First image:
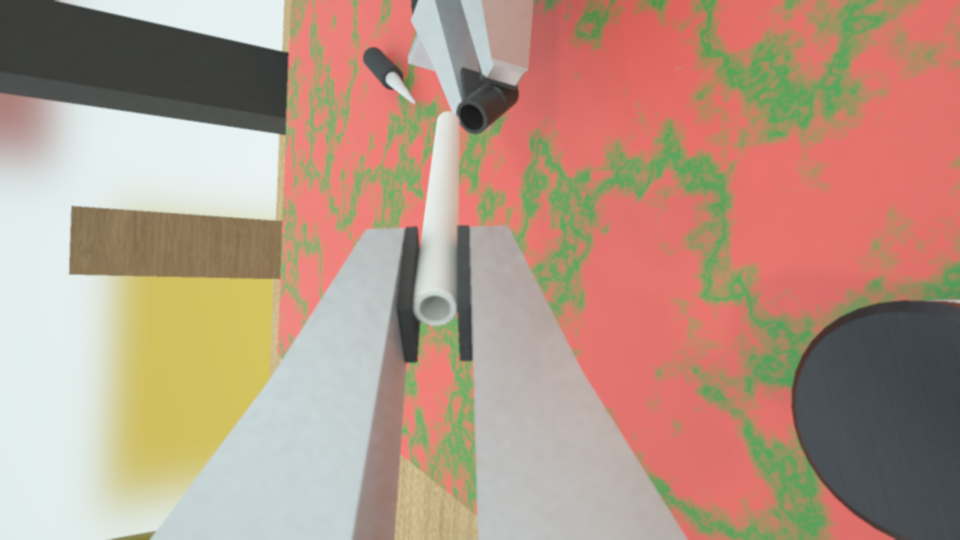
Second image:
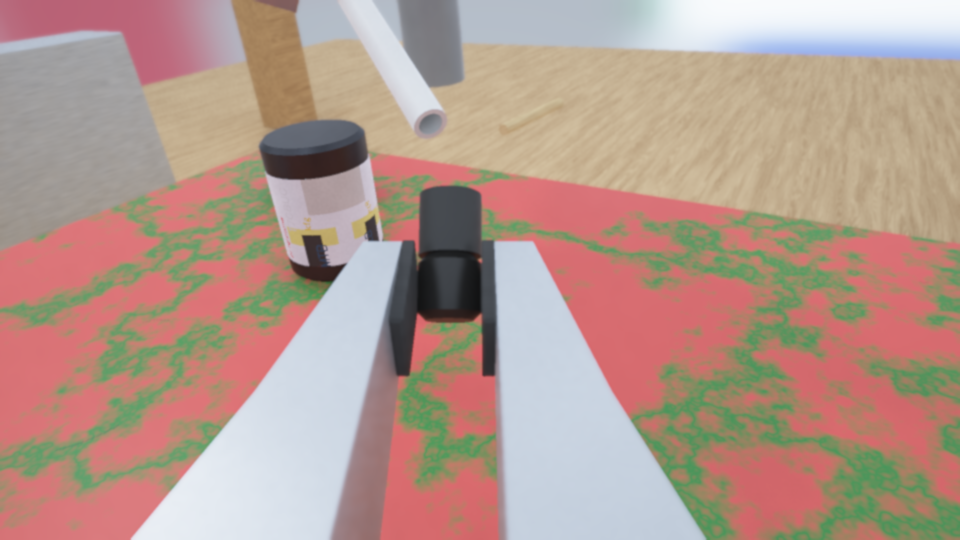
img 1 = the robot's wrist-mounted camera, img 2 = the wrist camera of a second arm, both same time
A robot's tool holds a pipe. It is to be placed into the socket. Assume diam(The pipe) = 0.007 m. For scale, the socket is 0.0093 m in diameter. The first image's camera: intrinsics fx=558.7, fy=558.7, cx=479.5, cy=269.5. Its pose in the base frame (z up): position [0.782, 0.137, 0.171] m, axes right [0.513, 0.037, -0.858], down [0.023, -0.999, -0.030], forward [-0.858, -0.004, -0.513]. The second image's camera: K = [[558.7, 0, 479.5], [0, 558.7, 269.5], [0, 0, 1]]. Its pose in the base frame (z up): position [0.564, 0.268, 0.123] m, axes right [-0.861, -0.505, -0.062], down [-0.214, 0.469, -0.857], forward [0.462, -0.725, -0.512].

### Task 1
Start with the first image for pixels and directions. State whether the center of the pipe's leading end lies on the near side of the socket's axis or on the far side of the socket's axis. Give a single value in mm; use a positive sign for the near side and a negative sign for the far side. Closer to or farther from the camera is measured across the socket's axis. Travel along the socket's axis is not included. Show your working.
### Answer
The first image: tip at (448, 122), socket at (471, 117)
The second image: tip at (430, 124), socket at (450, 195)
Let g be the gap along the axis, d the offset away from the first image's camera, and s the offset downward in the first image
s ≈ -3.1 mm
In the first image it looks 6.6 mm out along the axis: 0.65 g + 0.76 d + 0.01 s = 6.6
In the second image it looks 13.6 mm out along the axis: 0.95 g + 0.11 d - 0.3 s = 13.6
Solving: g = 13.7 mm, d = -3.0 mm
Final answer: 3.0

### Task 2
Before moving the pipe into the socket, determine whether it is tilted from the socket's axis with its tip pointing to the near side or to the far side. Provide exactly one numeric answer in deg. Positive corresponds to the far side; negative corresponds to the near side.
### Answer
32

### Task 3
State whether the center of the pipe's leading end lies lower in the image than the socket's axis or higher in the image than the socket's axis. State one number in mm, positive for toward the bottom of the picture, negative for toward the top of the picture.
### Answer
-3.1

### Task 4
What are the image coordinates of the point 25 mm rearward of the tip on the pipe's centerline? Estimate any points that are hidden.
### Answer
(446, 149)

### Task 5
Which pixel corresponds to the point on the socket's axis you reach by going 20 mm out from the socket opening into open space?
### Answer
(437, 144)

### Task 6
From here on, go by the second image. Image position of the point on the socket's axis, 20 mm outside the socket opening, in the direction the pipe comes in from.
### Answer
(451, 99)

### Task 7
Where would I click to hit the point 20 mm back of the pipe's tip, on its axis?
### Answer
(395, 66)

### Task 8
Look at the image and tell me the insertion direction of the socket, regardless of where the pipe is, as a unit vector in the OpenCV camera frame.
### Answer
[0.00, 0.98, -0.19]

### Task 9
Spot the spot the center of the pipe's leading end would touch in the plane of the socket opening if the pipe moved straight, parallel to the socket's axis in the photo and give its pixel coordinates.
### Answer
(429, 192)

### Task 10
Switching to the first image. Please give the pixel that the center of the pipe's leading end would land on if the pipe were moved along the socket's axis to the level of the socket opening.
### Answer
(471, 105)
